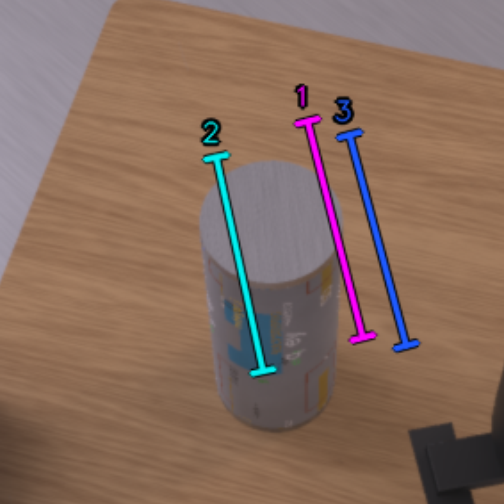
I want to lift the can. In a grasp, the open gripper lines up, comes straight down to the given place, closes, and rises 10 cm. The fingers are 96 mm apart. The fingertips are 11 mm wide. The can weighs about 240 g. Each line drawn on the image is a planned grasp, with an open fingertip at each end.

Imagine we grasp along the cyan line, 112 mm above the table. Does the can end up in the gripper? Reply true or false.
true
